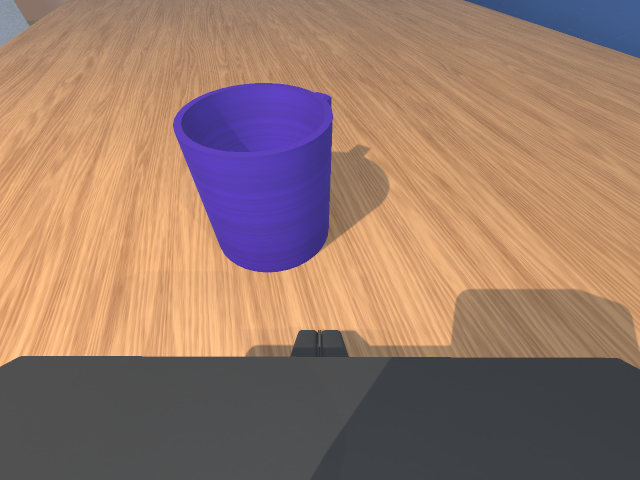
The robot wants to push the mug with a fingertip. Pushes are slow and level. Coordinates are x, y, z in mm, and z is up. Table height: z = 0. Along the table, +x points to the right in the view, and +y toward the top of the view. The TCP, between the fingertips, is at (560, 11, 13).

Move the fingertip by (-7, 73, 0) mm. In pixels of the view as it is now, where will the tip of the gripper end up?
(307, 227)

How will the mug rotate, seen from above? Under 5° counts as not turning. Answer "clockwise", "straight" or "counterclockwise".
counterclockwise
